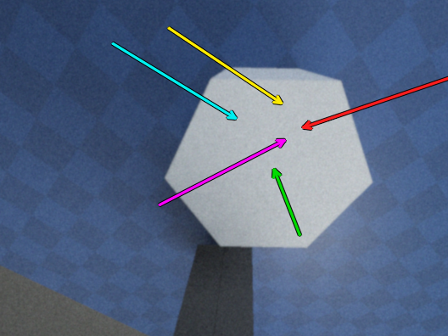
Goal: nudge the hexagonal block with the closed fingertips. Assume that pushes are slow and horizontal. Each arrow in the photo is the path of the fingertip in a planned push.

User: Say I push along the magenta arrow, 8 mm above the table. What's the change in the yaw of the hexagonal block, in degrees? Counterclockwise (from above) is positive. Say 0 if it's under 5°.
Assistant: 35

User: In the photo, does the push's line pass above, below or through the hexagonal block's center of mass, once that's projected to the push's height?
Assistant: Below it

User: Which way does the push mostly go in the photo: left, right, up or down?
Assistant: right
